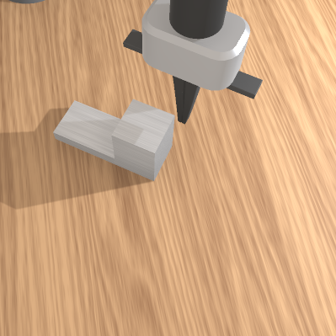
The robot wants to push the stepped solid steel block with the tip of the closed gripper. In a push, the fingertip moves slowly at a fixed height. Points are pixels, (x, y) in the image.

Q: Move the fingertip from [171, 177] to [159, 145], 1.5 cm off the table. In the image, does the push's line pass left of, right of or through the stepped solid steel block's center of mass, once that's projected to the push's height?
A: Right of it

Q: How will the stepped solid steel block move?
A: It slides, and turns counterclockwise by about 10° (seen from above).
